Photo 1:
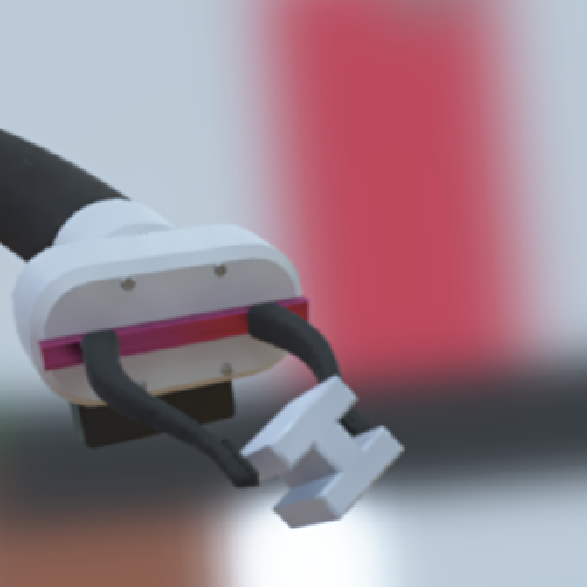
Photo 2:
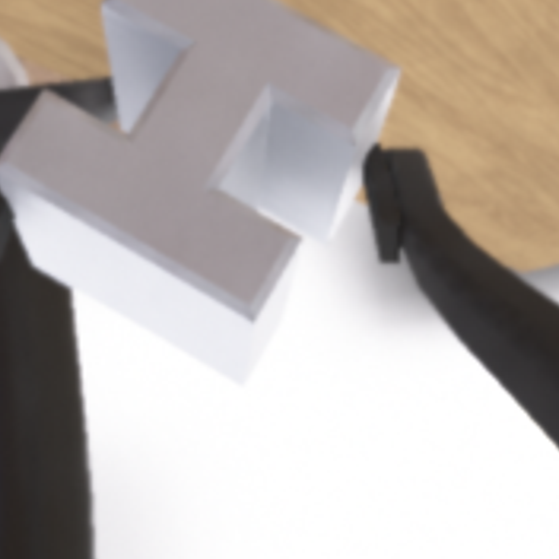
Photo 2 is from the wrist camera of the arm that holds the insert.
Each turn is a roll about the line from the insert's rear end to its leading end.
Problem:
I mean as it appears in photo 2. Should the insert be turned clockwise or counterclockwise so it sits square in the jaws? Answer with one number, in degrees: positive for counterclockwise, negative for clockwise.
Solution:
+30
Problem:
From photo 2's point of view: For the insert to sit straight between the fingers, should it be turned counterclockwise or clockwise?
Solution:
Counterclockwise
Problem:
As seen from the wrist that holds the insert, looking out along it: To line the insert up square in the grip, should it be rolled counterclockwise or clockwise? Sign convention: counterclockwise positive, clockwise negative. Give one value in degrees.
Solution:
+30
